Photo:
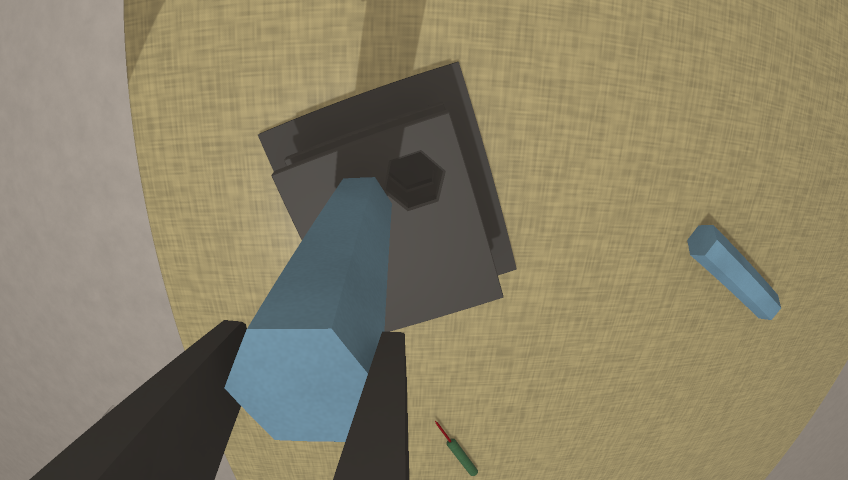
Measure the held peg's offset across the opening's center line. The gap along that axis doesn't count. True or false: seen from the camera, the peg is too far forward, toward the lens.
False

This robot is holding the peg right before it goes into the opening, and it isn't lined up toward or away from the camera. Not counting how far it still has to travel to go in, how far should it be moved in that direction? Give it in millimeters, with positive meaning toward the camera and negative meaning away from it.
+7.0 mm

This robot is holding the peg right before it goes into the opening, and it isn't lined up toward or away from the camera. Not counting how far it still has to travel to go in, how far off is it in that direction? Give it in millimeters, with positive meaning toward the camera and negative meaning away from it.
-7.0 mm

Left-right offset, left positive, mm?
20.5 mm

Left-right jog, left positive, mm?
-20.5 mm

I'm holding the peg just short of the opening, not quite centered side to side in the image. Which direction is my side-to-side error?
Leftward.

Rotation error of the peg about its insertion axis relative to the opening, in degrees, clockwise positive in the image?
+17.4

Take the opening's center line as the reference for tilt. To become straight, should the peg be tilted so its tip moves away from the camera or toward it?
It should be tilted so its tip moves toward the camera.

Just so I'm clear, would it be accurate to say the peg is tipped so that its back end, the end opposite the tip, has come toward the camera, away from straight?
Yes
